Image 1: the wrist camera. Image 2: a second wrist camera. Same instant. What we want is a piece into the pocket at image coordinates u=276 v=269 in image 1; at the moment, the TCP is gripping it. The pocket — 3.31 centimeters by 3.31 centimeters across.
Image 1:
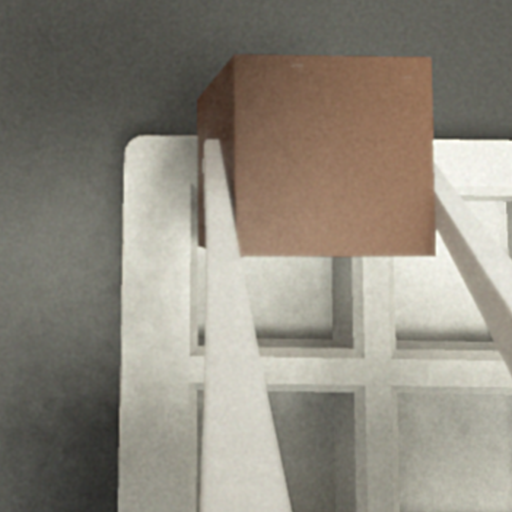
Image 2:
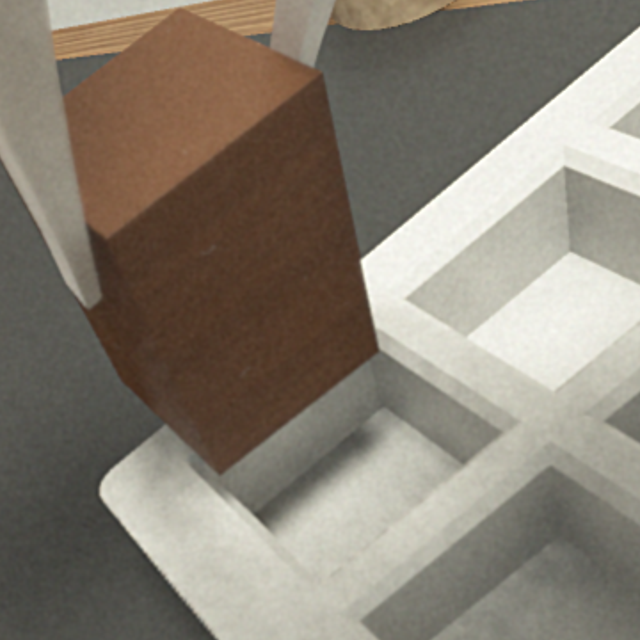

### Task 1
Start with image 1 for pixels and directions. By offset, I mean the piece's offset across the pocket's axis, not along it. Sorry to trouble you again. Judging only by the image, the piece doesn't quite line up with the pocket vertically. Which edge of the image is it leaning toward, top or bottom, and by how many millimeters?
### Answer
Top, 20 mm
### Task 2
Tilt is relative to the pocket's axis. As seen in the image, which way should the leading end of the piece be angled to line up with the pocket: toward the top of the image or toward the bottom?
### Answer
bottom
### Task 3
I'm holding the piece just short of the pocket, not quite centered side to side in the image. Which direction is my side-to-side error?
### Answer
Leftward.
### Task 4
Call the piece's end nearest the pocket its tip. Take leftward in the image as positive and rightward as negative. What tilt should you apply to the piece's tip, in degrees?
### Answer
-3°
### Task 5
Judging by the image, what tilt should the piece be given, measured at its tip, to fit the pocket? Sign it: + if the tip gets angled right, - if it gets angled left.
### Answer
3°
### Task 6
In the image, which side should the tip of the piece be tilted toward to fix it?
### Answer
Right
